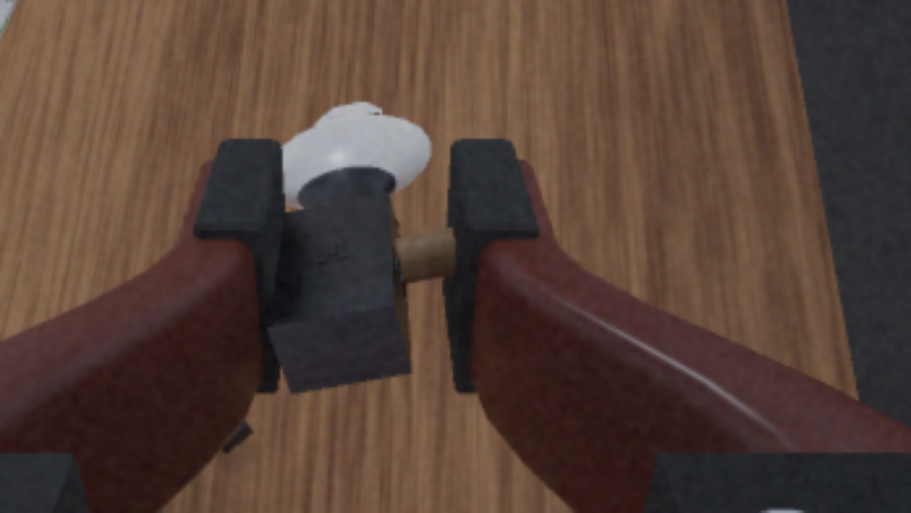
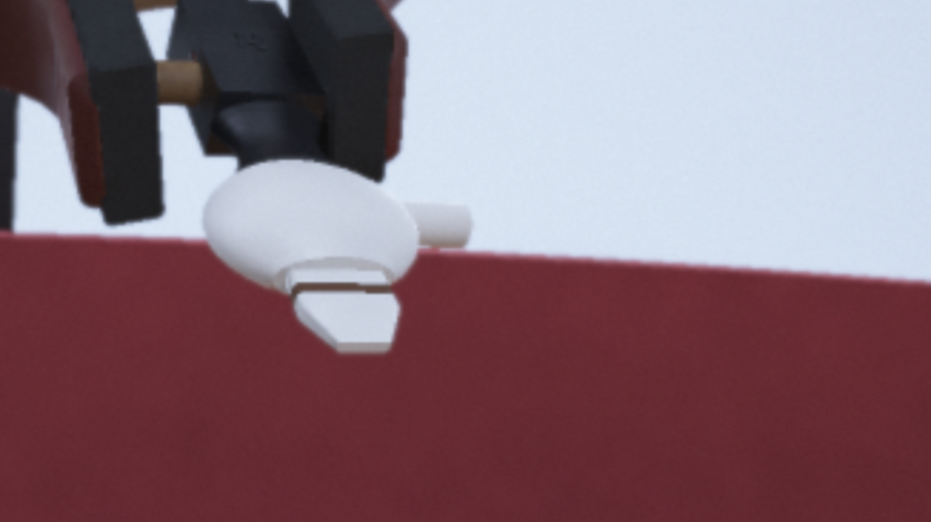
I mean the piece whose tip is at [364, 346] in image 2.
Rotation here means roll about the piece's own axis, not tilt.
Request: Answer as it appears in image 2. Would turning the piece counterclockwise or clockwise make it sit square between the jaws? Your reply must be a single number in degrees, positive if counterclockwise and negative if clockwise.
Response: 13

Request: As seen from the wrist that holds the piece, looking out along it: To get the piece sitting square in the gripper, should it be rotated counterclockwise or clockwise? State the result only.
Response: Clockwise

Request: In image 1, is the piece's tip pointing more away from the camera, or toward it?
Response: Away

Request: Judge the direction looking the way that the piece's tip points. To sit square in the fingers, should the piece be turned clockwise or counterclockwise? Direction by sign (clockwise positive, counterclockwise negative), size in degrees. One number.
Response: 13

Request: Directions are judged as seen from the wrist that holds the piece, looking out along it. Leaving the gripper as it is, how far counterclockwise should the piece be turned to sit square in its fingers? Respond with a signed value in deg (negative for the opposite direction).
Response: -13
